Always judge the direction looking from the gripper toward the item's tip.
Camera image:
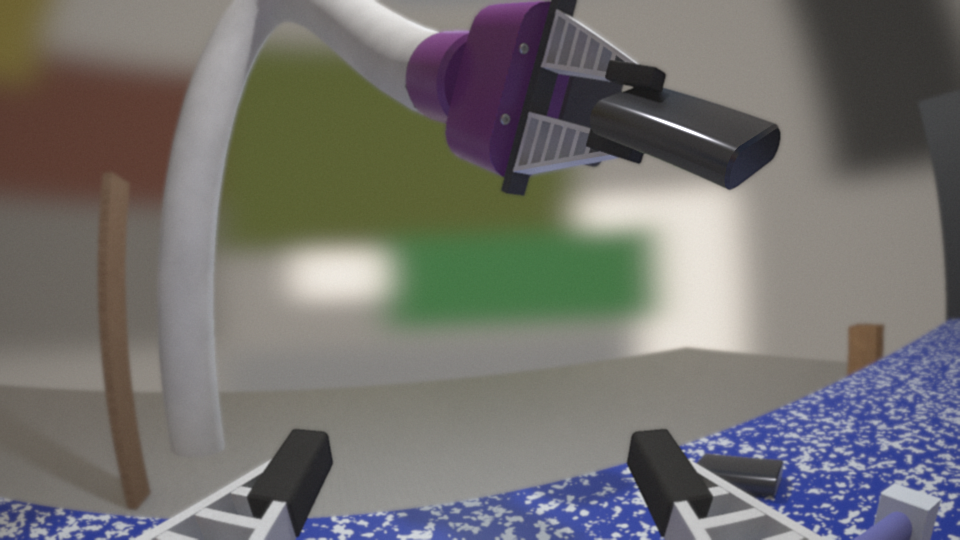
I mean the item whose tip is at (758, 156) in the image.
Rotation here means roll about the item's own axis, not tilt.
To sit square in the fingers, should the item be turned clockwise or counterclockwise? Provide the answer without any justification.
counterclockwise
